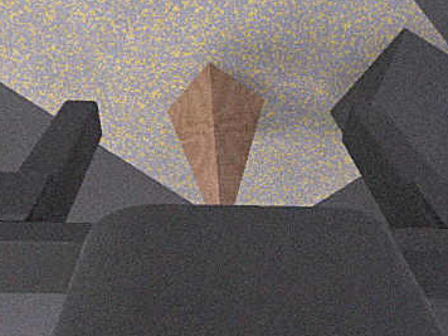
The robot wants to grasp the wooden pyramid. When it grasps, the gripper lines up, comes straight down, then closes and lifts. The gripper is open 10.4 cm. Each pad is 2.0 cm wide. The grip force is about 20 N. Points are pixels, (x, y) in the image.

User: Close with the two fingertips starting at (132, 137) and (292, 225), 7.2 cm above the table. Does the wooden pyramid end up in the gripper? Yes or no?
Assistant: Yes
